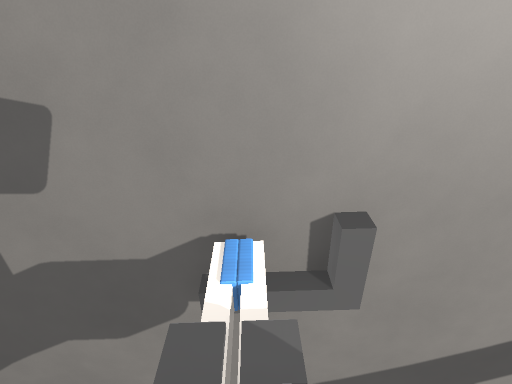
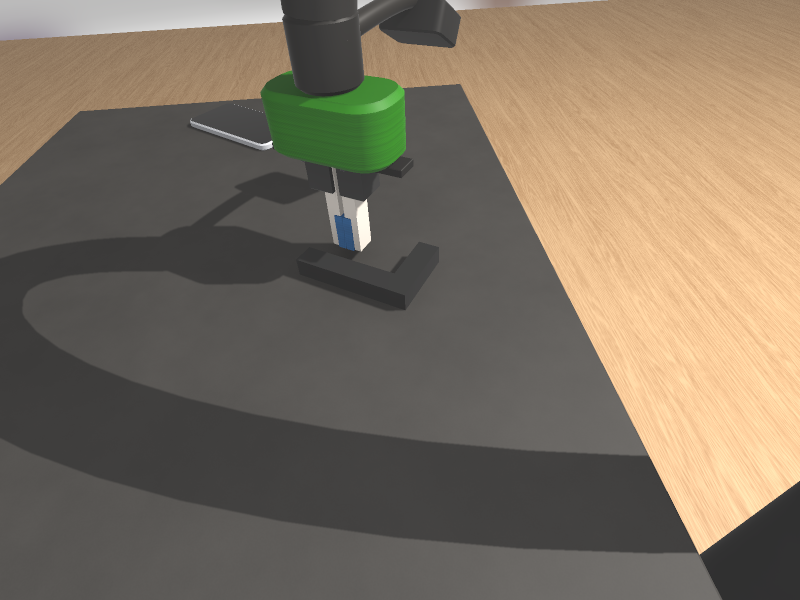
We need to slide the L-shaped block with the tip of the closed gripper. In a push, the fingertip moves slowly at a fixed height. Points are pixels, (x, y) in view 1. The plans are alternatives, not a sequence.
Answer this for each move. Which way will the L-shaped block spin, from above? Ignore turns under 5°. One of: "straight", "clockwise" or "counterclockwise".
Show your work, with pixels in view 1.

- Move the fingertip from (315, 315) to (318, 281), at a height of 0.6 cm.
Center of mass: (300, 279)
Looking along the push, its line passes 1.2 cm right of the center of mass.
Pushing on the right turns it counterclockwise.
Answer: counterclockwise

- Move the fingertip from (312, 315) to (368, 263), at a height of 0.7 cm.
Center of mass: (300, 279)
Looking along the push, its line passes 2.8 cm right of the center of mass.
Pushing on the right turns it counterclockwise.
Answer: counterclockwise

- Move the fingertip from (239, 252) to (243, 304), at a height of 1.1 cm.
Center of mass: (300, 279)
Looking along the push, its line passes 3.6 cm right of the center of mass.
Pushing on the right turns it counterclockwise.
Answer: counterclockwise

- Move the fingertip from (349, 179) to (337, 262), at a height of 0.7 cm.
Center of mass: (300, 279)
Looking along the push, its line passes 2.2 cm left of the center of mass.
Pushing on the left turns it clockwise.
Answer: clockwise

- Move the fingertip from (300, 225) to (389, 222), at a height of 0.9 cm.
Center of mass: (300, 279)
Looking along the push, its line passes 4.2 cm left of the center of mass.
Pushing on the left turns it clockwise.
Answer: clockwise

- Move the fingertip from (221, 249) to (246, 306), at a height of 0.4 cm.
Center of mass: (300, 279)
Looking along the push, its line passes 4.0 cm right of the center of mass.
Pushing on the right turns it counterclockwise.
Answer: counterclockwise

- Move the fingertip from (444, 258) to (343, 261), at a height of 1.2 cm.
Center of mass: (300, 279)
Looking along the push, its line passes 1.8 cm right of the center of mass.
Pushing on the right turns it counterclockwise.
Answer: counterclockwise
